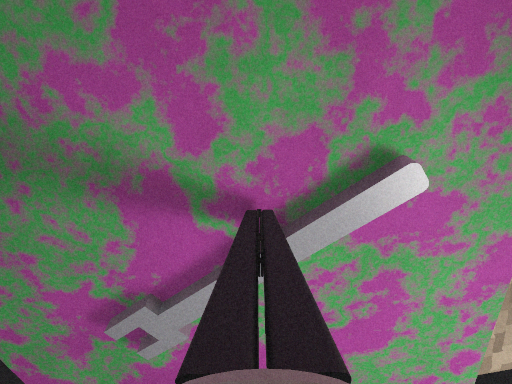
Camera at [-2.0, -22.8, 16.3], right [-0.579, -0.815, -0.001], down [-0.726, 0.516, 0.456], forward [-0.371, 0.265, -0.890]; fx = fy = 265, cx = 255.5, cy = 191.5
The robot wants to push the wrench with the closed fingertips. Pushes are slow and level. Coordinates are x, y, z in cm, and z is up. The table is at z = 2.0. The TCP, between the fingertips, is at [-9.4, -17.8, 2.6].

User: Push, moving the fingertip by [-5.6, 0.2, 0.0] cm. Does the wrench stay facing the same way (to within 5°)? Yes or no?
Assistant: No

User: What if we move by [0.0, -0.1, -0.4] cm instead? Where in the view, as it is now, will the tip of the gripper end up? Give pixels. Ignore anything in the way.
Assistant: [261, 214]

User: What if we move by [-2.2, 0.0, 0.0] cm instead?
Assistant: [279, 243]
